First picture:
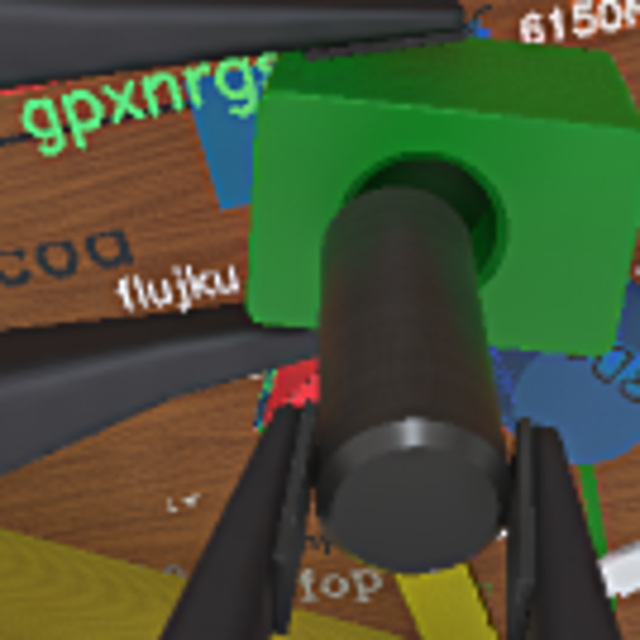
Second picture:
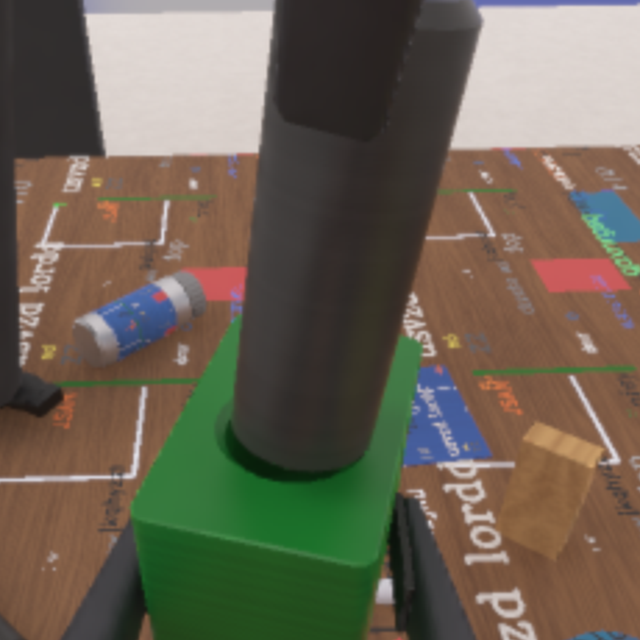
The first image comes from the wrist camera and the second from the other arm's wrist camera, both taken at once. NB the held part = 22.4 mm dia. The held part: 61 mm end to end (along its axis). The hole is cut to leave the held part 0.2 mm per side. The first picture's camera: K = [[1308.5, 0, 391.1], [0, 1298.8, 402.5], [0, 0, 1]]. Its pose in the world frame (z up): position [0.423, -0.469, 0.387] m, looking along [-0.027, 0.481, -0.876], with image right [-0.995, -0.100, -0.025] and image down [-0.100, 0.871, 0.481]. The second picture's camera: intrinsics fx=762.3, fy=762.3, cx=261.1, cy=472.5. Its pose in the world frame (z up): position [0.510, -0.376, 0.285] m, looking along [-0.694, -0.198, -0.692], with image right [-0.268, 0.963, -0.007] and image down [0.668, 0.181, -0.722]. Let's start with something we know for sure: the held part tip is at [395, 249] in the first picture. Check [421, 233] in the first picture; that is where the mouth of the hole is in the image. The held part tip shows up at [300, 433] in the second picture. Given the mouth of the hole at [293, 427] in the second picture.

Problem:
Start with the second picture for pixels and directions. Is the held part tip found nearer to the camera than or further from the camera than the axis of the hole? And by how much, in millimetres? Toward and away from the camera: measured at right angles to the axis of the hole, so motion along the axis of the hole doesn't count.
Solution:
Nearer, 4 mm

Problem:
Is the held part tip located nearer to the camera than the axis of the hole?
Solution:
Yes

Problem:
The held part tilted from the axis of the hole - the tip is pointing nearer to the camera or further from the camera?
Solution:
Nearer

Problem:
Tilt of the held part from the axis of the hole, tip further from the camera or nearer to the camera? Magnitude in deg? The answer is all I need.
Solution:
Nearer, 3°

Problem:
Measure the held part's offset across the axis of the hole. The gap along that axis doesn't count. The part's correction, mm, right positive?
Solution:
-1 mm

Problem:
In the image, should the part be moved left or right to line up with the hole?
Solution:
Left
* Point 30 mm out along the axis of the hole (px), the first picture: [420, 320]
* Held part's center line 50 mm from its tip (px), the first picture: [410, 451]
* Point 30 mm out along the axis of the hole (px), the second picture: [299, 260]
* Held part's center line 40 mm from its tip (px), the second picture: [346, 181]
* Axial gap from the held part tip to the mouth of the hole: 2 mm
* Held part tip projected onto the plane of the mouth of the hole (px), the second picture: [299, 444]
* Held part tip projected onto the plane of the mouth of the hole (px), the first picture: [396, 243]
